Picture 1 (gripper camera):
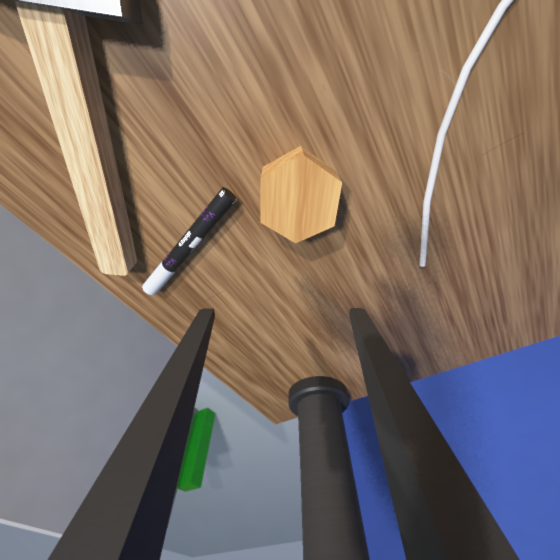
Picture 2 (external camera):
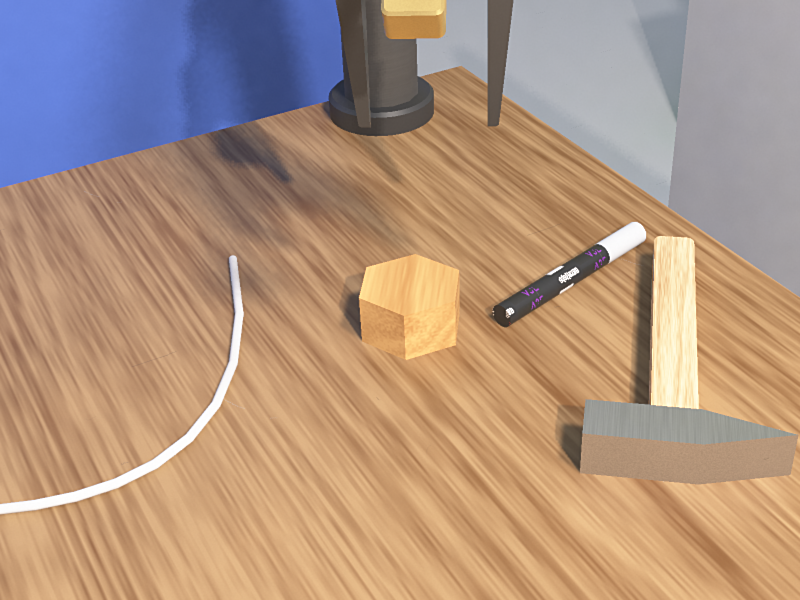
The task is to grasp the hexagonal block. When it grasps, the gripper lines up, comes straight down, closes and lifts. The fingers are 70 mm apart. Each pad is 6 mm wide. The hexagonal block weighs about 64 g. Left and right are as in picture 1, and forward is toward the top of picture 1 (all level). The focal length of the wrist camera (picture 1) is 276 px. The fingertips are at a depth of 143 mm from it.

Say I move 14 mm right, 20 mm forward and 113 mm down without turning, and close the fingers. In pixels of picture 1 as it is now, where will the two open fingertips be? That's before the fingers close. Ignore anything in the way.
(255, 198) and (342, 197)

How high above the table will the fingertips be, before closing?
22 mm

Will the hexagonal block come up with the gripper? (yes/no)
yes
